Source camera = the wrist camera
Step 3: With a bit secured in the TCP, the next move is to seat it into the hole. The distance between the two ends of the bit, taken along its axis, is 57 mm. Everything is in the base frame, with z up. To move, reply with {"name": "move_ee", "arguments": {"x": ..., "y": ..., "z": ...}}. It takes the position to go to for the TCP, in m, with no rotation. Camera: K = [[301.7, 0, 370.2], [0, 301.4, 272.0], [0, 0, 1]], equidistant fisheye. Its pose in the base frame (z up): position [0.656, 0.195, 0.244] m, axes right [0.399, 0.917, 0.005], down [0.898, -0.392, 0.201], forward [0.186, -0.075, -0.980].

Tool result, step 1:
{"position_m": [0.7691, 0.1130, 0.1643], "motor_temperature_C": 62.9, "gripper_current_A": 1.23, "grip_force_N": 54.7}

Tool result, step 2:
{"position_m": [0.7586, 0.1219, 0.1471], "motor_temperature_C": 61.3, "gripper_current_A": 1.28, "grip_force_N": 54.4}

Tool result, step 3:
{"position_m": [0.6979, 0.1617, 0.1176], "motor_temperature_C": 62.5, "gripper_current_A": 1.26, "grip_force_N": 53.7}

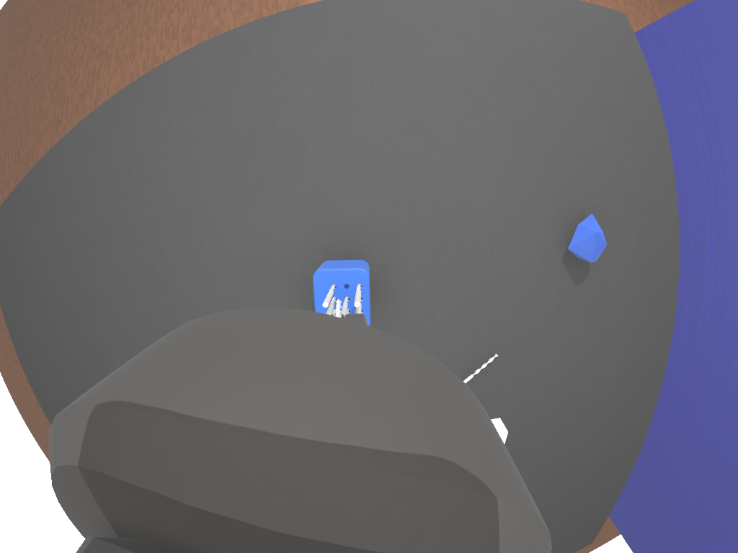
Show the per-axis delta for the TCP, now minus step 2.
[-0.0607, 0.0398, -0.0295]
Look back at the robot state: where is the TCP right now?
[0.6979, 0.1617, 0.1176]
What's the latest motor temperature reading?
62.5 C
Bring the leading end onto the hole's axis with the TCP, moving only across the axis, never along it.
{"name": "move_ee", "arguments": {"x": 0.6986, "y": 0.1634, "z": 0.1176}}
